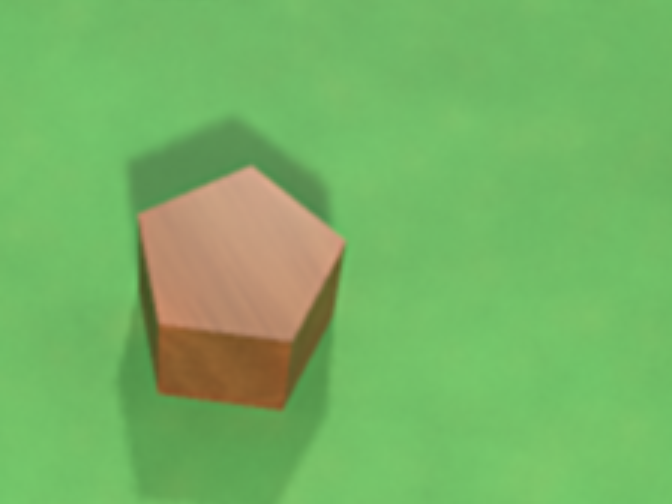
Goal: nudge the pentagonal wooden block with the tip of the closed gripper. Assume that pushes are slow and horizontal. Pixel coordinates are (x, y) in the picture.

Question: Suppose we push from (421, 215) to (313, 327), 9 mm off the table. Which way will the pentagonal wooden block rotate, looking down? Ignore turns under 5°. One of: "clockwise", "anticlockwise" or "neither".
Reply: clockwise
